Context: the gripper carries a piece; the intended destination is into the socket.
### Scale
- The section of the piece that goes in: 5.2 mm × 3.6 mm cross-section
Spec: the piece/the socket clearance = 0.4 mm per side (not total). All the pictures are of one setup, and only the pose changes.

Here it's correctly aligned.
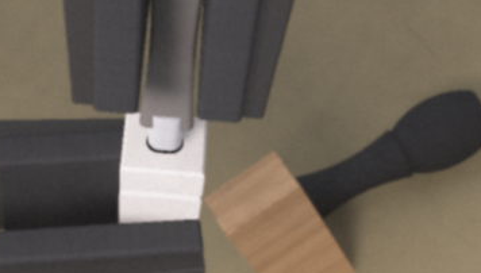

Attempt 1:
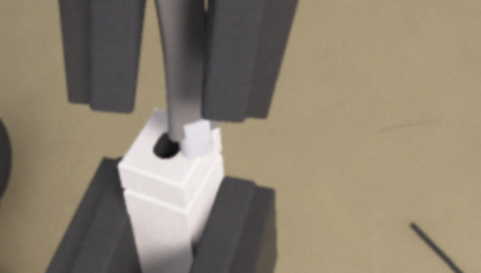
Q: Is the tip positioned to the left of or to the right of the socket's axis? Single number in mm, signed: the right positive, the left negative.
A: 4
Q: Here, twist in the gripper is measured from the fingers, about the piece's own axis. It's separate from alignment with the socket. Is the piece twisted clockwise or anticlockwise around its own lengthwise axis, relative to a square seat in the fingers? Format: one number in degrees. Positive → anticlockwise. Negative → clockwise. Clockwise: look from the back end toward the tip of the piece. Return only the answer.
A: 22
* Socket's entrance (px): [168, 145]
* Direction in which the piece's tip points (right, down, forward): [0.11, 0.61, 0.79]

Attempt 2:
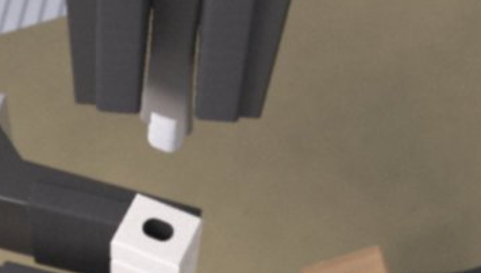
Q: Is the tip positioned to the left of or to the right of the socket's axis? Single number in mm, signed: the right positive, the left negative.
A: 0
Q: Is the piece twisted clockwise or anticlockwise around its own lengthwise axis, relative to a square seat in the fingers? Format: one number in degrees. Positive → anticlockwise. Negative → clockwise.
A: -20
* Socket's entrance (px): [158, 229]
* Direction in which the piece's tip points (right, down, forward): [-0.04, 0.55, 0.83]

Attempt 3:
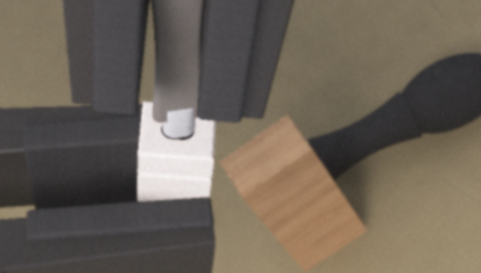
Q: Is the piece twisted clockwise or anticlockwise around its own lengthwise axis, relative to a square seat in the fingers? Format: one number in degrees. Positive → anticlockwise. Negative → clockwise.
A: 13
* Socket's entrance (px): [177, 129]
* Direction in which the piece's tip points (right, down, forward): [0.03, 0.43, 0.90]

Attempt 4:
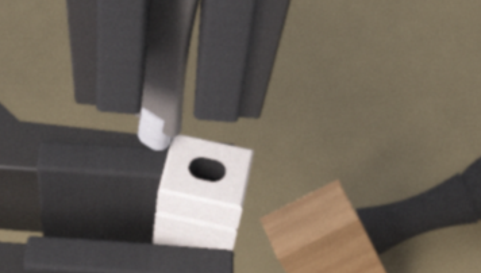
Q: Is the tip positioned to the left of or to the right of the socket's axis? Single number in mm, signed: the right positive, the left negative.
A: -9
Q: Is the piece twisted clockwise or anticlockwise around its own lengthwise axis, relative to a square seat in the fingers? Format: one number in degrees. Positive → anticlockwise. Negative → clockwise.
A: -31
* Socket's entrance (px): [207, 169]
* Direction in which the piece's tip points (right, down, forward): [-0.08, 0.53, 0.84]
